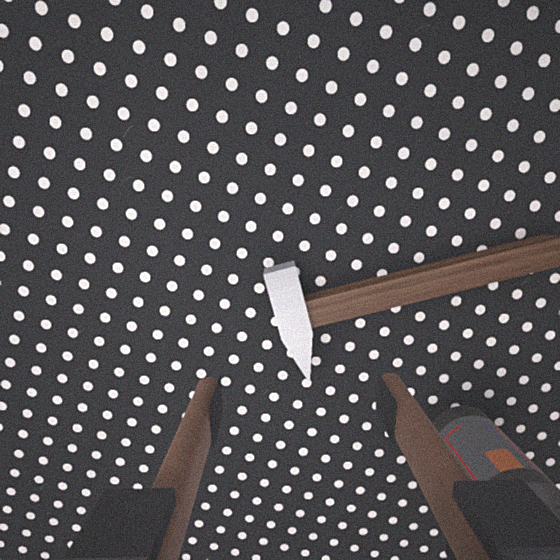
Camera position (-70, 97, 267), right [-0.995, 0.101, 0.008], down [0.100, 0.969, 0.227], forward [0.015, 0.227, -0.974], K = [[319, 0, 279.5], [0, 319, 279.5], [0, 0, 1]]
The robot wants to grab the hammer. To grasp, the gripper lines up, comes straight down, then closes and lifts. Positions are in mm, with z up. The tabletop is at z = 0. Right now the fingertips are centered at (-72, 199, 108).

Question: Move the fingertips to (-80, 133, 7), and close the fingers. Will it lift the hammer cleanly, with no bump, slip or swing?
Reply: No
